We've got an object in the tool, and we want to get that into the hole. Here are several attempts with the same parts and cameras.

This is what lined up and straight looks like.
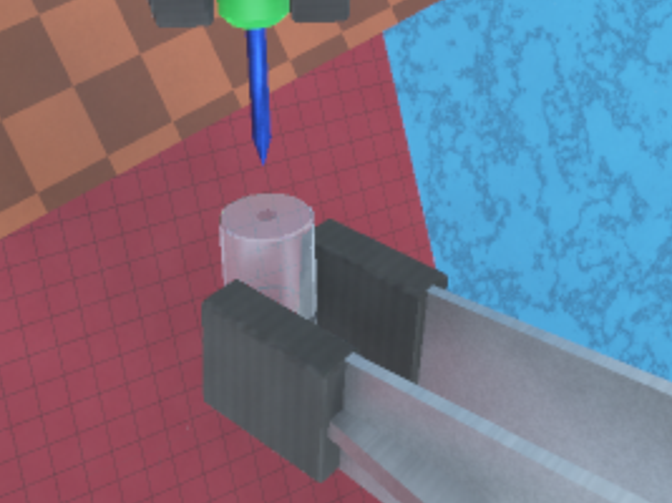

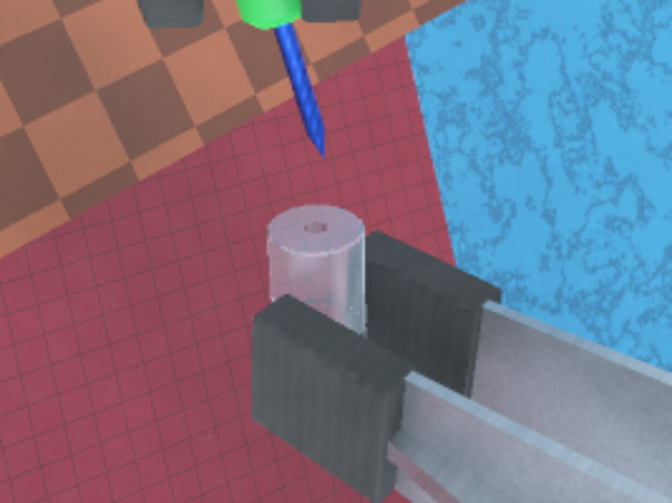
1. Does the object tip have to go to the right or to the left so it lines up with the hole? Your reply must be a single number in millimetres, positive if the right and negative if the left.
-1.8
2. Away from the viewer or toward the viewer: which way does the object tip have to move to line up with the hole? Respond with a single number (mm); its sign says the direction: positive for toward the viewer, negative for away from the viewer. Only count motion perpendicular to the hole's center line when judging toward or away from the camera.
4.3
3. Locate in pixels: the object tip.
[323, 156]
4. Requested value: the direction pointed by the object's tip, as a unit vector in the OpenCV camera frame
[0.29, 0.90, 0.33]
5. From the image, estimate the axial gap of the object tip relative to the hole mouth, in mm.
11.9 mm

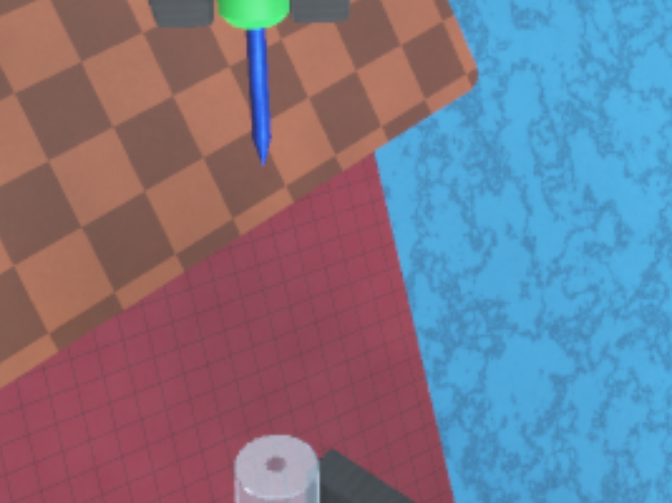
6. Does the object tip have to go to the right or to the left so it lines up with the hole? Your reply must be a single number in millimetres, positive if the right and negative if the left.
-0.9
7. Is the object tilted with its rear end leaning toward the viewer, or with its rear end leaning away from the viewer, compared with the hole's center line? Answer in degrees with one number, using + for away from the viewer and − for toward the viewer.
0
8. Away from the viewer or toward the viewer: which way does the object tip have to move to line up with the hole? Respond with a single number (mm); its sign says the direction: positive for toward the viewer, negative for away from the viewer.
1.6
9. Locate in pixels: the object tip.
[263, 163]
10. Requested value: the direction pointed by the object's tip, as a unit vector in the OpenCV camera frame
[0.05, 0.94, 0.35]
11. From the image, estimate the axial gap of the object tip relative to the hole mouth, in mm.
66.7 mm

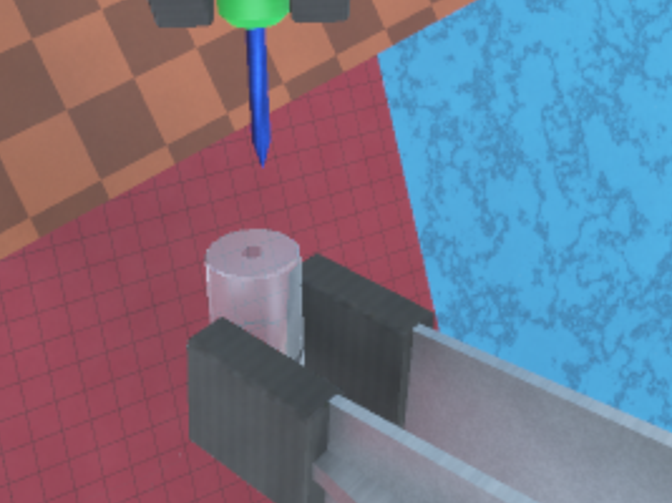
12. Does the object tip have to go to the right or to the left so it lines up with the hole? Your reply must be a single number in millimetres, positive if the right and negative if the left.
-2.7
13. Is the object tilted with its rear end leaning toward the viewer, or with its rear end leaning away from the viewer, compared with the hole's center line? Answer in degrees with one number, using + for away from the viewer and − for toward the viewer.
1
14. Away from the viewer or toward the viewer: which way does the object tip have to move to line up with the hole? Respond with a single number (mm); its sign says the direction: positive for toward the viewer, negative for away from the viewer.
1.1
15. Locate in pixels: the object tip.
[262, 166]
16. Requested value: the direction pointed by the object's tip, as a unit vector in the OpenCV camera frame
[0.04, 0.95, 0.32]
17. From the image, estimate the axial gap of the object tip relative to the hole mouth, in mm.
16.5 mm

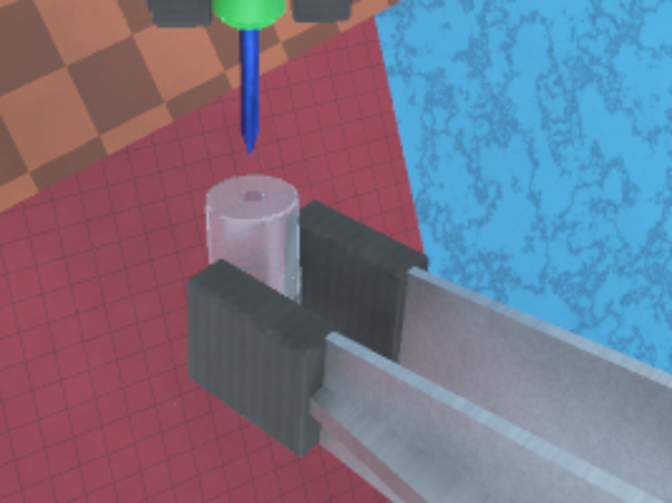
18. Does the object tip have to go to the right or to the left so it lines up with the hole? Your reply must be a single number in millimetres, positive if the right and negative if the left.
-0.1
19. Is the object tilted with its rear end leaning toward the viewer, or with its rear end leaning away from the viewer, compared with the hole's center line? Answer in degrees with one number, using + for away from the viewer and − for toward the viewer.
-5
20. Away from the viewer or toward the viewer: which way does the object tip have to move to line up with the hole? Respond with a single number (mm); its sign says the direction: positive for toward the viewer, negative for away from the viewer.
0.0
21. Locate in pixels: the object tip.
[249, 154]
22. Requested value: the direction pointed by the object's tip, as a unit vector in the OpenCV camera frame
[-0.01, 0.90, 0.44]
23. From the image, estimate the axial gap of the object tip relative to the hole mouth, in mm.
8.7 mm

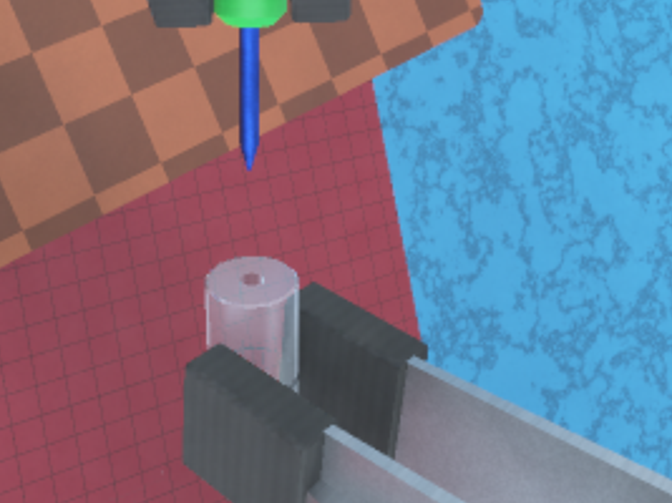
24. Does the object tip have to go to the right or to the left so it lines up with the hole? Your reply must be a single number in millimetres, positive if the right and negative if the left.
0.1
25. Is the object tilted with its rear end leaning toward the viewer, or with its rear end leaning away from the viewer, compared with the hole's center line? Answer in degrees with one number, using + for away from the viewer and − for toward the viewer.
3
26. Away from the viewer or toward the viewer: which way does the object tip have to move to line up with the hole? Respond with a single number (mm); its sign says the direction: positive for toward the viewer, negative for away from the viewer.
-1.6
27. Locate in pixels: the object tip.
[249, 171]
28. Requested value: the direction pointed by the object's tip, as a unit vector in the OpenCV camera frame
[-0.01, 0.96, 0.27]
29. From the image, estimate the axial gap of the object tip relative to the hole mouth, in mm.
22.7 mm

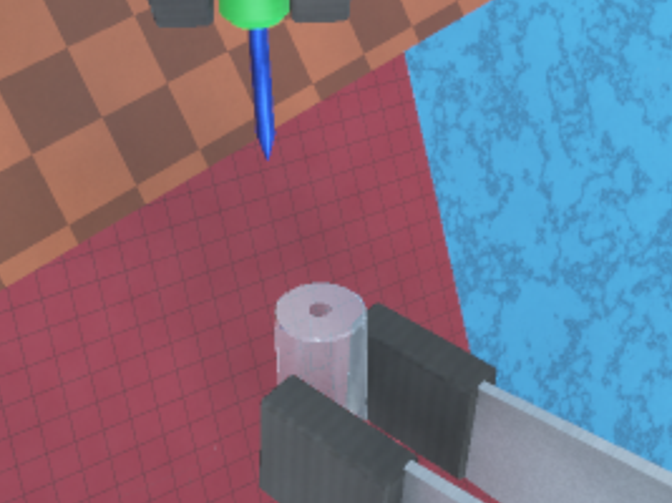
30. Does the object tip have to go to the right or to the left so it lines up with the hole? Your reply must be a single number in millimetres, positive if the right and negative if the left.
8.3
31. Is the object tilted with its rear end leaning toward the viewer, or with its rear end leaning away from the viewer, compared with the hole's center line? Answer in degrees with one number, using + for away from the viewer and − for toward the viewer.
0
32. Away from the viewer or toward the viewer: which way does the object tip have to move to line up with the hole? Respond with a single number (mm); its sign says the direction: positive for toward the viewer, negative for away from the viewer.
5.3
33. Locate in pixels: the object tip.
[267, 159]
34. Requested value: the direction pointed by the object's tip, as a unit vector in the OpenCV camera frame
[0.06, 0.92, 0.39]
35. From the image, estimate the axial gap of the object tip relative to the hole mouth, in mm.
29.4 mm

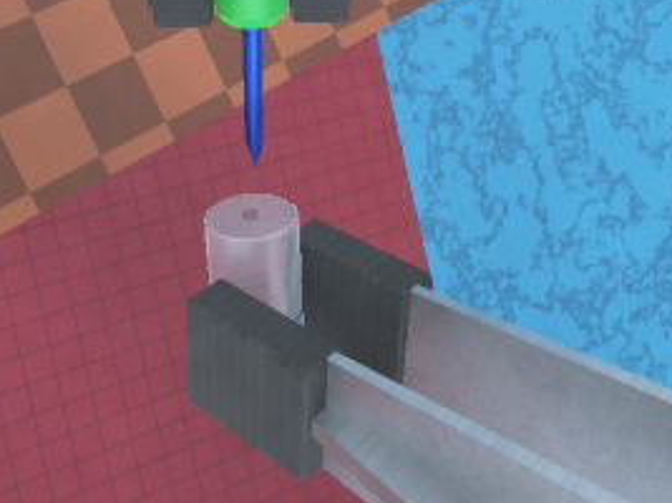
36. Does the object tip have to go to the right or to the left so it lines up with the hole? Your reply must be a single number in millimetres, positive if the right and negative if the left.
-1.3
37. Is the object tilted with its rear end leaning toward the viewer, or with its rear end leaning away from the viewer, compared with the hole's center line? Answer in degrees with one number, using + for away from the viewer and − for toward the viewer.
1
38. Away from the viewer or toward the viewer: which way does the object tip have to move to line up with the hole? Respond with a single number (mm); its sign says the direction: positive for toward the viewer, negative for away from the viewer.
-1.3
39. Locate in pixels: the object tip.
[255, 165]
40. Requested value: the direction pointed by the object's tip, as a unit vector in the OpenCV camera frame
[0.01, 0.94, 0.33]
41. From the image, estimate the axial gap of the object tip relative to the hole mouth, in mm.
10.5 mm
